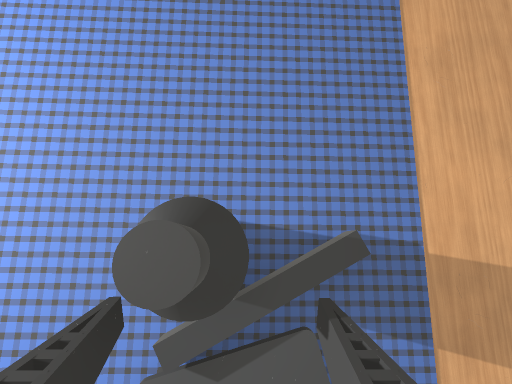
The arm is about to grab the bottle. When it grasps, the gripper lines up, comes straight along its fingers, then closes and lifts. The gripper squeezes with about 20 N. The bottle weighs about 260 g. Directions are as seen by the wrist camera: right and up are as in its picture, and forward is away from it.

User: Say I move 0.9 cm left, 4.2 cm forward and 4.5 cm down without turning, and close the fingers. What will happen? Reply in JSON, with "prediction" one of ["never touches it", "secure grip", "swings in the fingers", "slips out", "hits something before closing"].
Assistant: {"prediction": "never touches it"}
